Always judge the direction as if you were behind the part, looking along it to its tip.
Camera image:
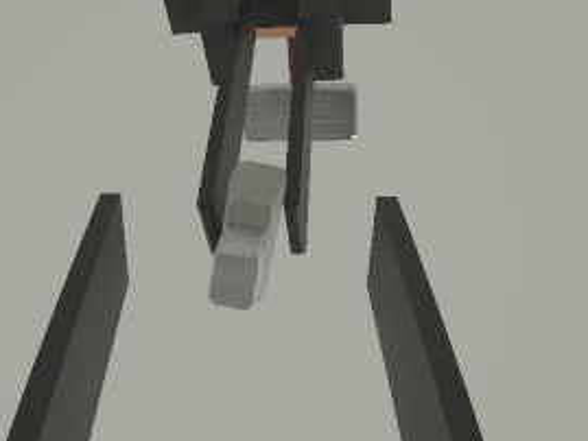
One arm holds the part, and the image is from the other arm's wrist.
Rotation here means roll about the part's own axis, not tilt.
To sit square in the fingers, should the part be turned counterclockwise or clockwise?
clockwise
